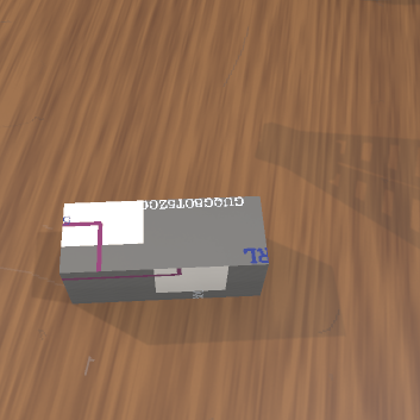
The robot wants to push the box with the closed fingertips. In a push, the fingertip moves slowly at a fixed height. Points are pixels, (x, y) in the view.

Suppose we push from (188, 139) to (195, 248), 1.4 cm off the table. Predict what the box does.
It slides, and turns clockwise by about 40° (seen from above).
